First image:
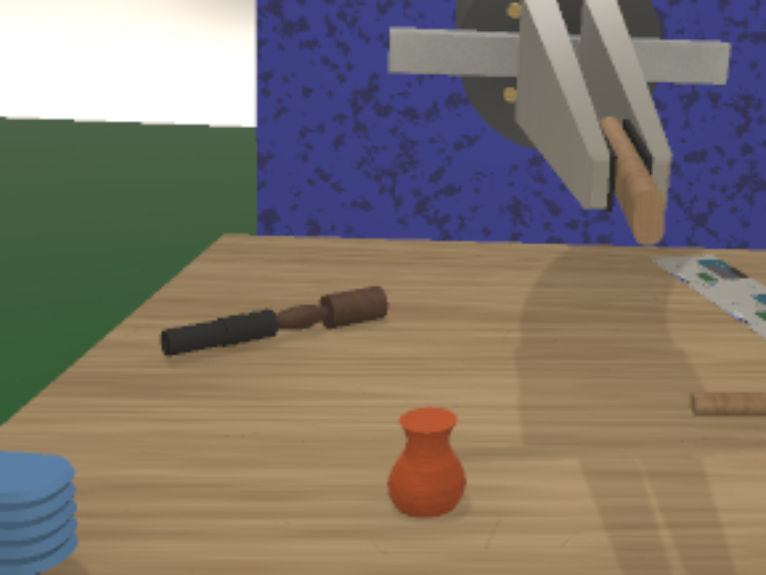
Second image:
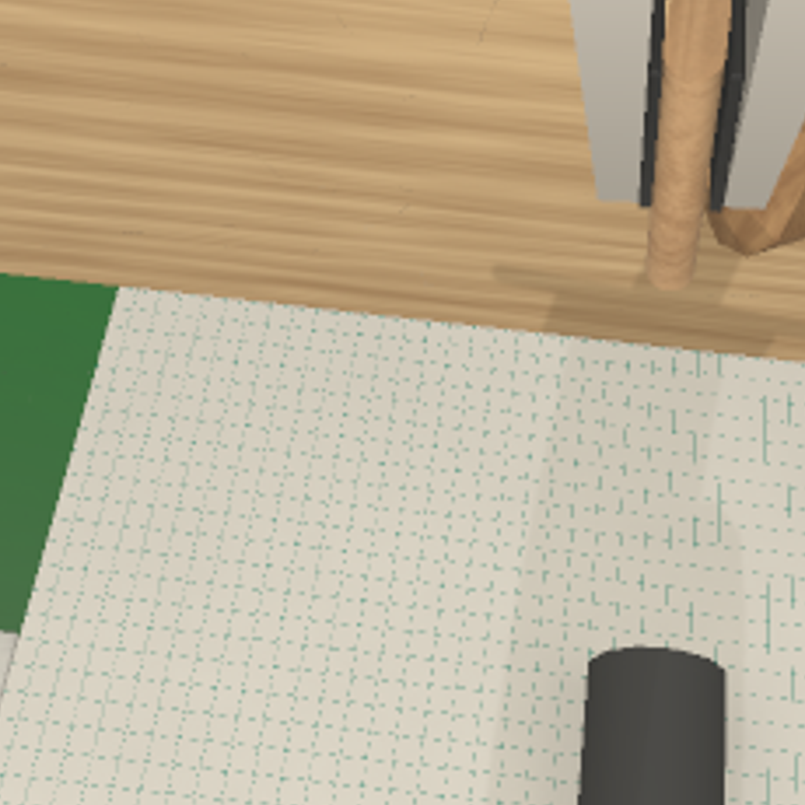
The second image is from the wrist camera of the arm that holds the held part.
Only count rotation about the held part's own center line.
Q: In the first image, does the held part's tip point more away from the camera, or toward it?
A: toward
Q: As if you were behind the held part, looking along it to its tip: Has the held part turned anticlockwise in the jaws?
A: no
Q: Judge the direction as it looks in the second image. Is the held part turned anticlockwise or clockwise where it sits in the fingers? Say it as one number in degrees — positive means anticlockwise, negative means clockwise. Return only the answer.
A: -4
